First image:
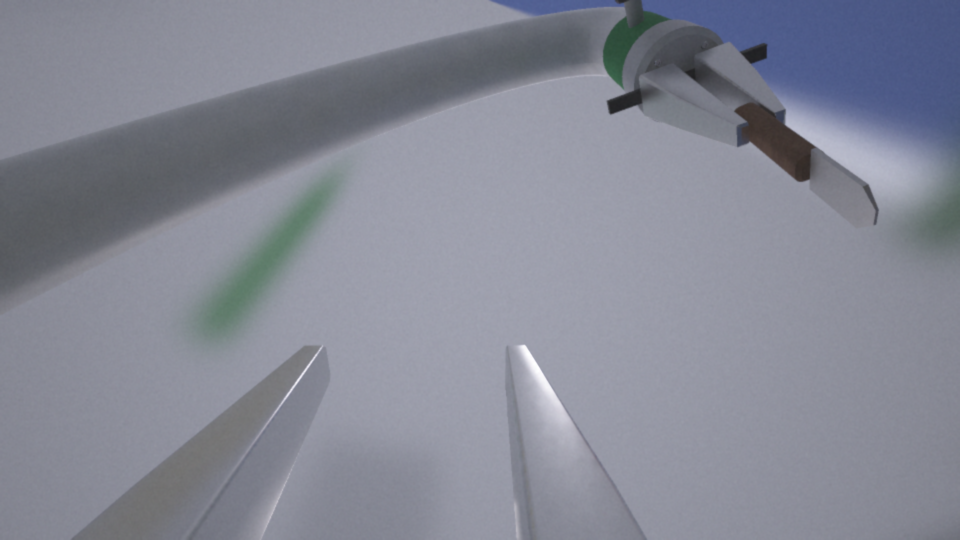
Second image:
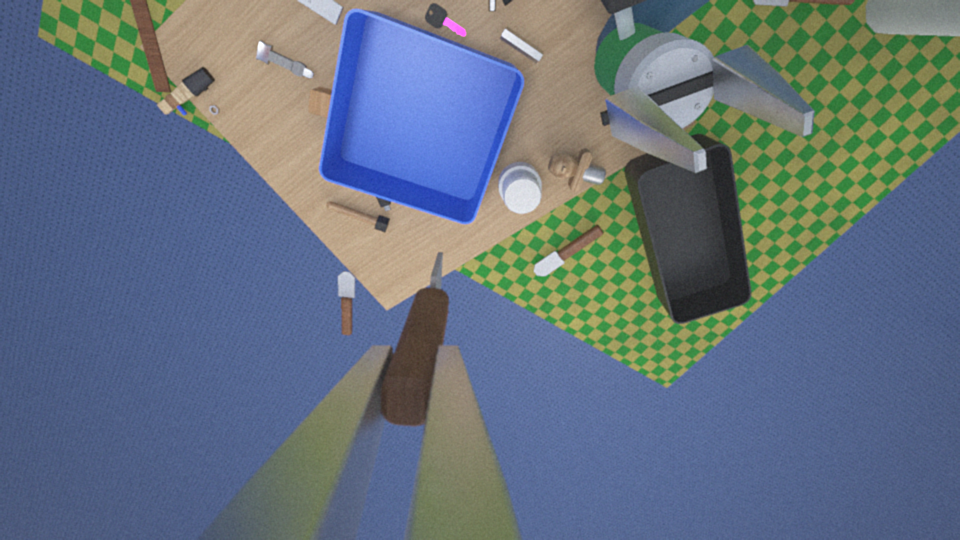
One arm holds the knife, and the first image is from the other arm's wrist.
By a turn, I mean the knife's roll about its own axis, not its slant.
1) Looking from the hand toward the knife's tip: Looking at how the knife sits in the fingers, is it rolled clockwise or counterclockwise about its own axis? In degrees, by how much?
Clockwise, 5°
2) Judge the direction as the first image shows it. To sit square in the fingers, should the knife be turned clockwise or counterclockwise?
Clockwise
